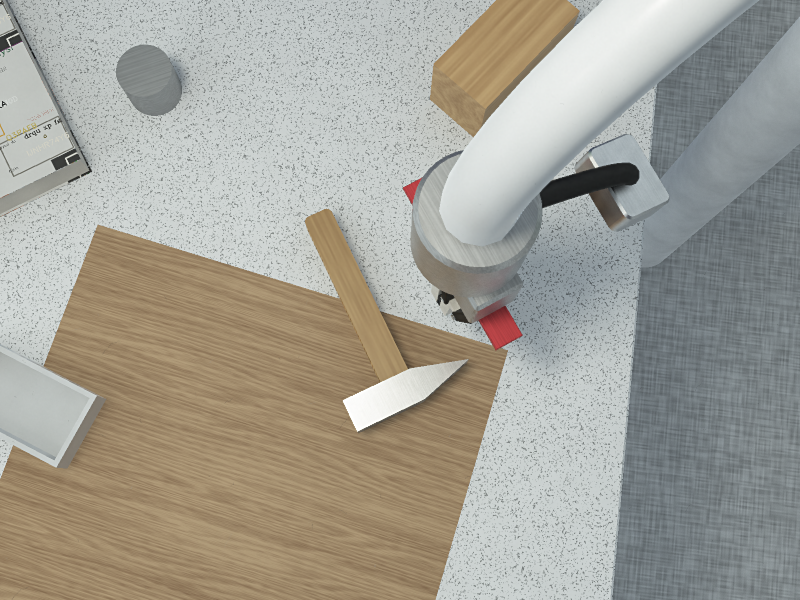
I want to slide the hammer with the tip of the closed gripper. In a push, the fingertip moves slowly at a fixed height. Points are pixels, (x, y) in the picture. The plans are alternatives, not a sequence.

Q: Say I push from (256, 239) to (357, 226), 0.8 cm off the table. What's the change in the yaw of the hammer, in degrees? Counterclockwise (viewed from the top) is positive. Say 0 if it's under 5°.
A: -21

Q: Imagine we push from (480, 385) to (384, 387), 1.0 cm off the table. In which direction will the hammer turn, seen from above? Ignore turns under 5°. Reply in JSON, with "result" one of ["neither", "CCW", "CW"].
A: {"result": "CCW"}

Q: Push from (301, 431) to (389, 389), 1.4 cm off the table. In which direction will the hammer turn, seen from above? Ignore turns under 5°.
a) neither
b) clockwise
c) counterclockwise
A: a

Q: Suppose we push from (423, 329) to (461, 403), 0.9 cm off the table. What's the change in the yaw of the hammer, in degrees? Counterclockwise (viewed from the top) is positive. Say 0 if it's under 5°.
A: -40

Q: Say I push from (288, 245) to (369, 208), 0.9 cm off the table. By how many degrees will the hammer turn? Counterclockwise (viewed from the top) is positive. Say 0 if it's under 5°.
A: -26

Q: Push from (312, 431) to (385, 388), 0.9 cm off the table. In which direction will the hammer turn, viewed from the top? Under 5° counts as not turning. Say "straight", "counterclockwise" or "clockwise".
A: straight
